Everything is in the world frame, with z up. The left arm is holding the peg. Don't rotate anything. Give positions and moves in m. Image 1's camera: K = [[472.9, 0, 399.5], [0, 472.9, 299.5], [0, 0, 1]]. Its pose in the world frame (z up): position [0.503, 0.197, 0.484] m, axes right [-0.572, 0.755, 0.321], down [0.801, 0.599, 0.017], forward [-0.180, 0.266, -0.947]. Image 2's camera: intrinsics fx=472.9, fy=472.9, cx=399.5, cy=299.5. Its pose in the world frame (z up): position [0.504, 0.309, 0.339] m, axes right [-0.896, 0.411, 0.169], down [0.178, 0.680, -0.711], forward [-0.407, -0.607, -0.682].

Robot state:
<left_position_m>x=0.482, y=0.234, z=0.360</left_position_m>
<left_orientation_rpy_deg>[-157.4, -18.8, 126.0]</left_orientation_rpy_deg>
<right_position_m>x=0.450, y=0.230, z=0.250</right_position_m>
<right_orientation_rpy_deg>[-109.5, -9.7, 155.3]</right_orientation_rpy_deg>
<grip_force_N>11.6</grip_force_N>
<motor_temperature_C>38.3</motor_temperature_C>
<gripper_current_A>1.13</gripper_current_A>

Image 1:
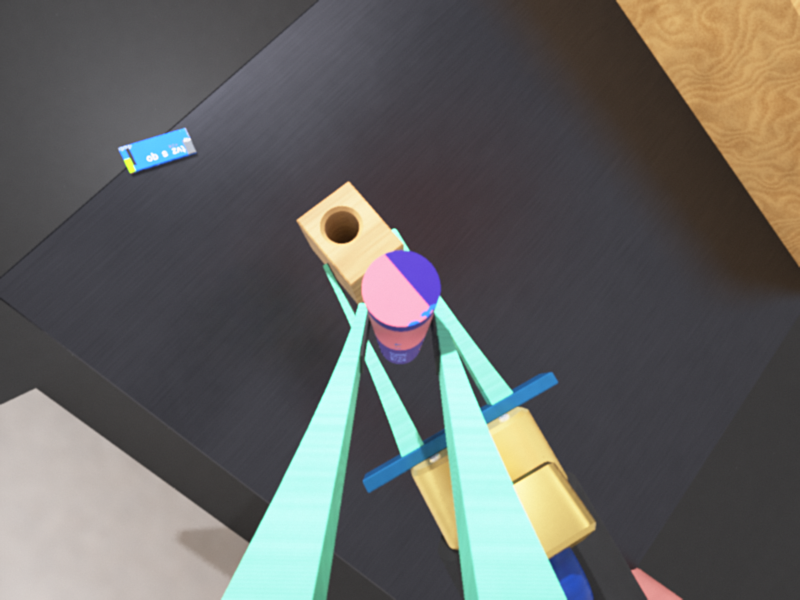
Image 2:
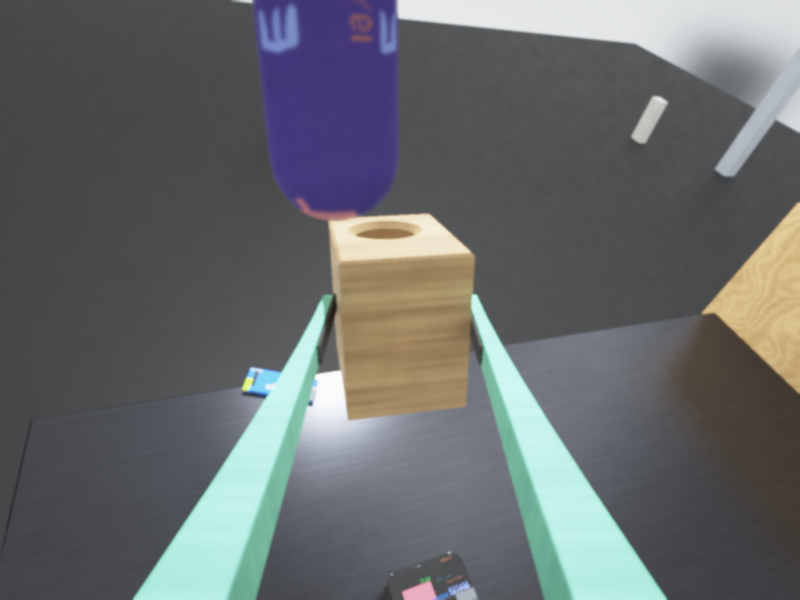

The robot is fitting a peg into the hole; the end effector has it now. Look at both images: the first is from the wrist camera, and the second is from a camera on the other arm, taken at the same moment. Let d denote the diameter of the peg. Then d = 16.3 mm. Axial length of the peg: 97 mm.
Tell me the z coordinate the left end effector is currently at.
0.360 m
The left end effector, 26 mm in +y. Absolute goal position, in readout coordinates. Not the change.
x=0.482, y=0.260, z=0.360
